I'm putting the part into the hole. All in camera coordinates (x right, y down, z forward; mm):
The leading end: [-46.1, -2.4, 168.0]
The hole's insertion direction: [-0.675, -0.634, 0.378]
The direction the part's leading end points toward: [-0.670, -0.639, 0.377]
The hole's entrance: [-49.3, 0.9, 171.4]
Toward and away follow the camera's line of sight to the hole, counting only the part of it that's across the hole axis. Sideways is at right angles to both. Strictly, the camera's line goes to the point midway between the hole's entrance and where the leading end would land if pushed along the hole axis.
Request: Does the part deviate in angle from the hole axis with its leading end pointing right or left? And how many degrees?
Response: 0 deg
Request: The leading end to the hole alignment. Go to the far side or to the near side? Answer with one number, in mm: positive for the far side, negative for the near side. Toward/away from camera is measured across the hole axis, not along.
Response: 4.0
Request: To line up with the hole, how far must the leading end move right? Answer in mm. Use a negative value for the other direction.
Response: -3.7
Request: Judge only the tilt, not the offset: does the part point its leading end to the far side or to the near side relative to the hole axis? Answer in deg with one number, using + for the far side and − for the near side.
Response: 0
